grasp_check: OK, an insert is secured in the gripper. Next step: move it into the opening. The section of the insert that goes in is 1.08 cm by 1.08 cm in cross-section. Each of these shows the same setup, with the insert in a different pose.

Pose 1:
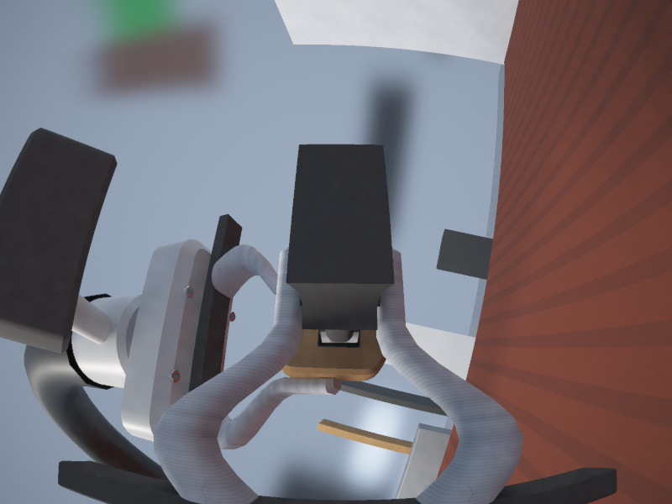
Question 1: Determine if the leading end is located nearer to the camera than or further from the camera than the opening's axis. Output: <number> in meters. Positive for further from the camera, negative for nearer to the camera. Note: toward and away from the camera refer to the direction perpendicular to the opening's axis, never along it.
0.0000

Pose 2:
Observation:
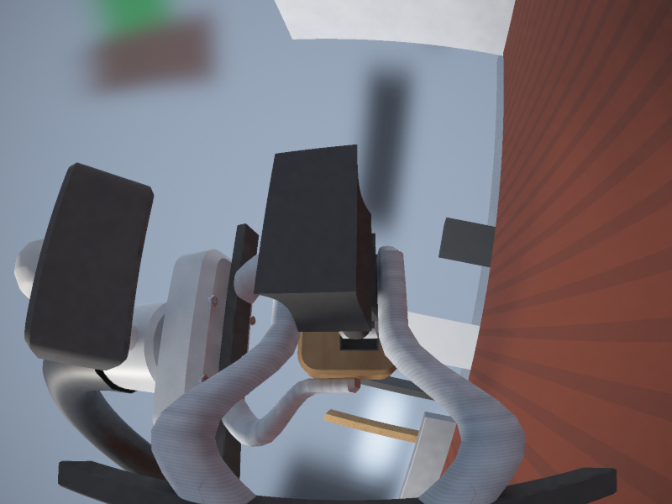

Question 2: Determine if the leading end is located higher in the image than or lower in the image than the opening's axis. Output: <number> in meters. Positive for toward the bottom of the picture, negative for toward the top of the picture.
-0.0003

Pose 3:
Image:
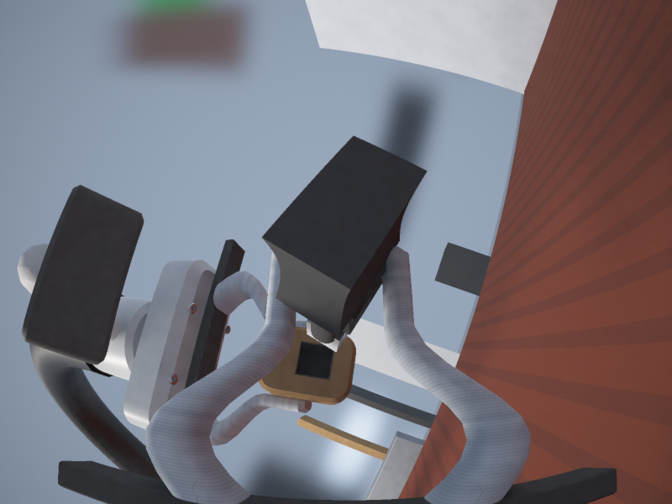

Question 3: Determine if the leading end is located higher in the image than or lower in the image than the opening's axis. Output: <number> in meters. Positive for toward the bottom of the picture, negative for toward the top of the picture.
-0.0051

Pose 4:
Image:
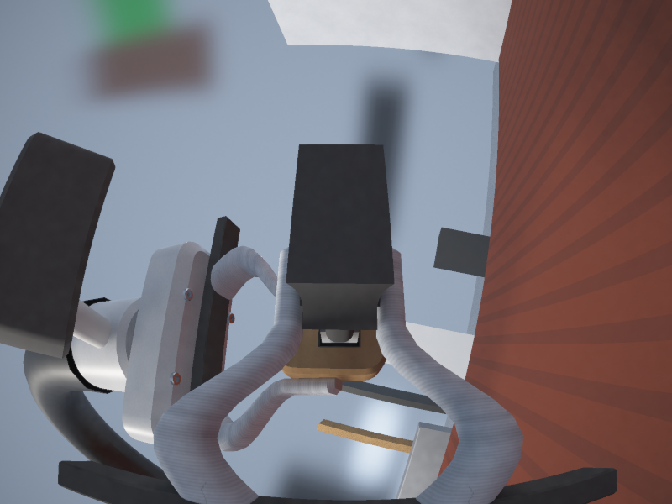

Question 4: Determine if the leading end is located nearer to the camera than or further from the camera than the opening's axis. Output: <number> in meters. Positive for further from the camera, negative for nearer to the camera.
0.0000

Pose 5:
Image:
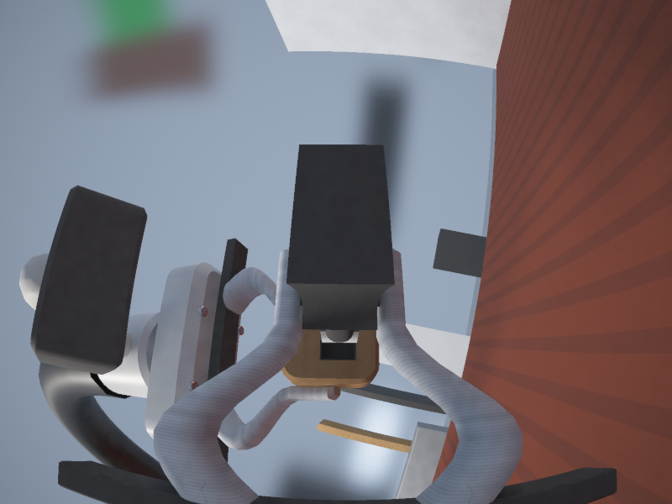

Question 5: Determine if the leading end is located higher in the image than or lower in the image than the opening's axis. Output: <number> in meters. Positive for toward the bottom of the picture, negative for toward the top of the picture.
-0.0004
